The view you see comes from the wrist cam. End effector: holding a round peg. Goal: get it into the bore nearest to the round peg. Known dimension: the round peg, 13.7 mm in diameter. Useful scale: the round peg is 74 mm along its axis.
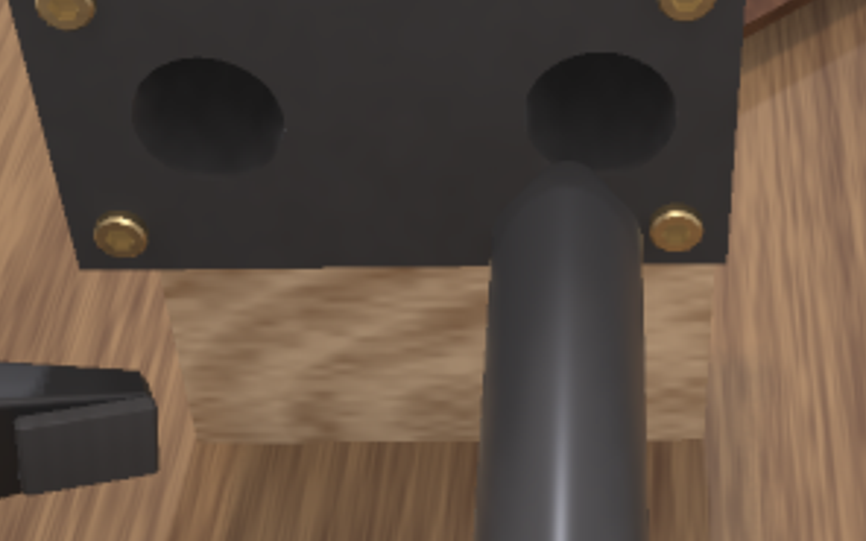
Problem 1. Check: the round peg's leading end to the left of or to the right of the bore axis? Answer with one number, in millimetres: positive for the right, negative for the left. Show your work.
Leading end at [567, 185], bore at [599, 116]
Gap along the axis ≈ 7.5 mm
Pushed straight in, it lands at [567, 136]
Its miss has a component of 32.6 px to the left
Scale that way ≈ 10.33 px/mm
Offset = 32.6 / 10.33 = 3.2 mm
=> -3.2

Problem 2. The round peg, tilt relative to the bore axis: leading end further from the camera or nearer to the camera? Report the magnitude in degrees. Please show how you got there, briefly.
If it were straight, the round peg would be seen about 39° from end-on
It's seen about 39° from end-on
Its back end leans 39 - 39 = 0°
=> 0°

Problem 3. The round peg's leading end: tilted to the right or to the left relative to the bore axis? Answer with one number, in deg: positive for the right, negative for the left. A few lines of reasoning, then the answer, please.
Leading end at [567, 185]
30 mm back along its center line: [563, 413]
If it were straight, that would be at [569, 413]
The difference has a component of 5.7 px to the left
At about 12.07 px/mm, that's 5.7 / 12.07 = 0.5 mm
Its back end leans asin(0.5 / 30) = 1° that way, so its leading end points to the right
=> 1

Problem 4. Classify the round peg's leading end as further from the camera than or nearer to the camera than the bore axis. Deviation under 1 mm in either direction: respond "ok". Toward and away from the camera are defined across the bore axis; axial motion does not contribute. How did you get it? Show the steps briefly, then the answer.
Leading end at [567, 185], bore at [599, 116]
Gap along the axis ≈ 7.5 mm
Pushed straight in, it lands at [567, 136]
Its miss has a component of 19.9 px further from the camera
Scale that way ≈ 8.32 px/mm
Offset = 19.9 / 8.32 = 2.4 mm
=> further
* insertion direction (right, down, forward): [0.01, -0.71, 0.70]
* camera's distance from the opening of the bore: 17.7 cm
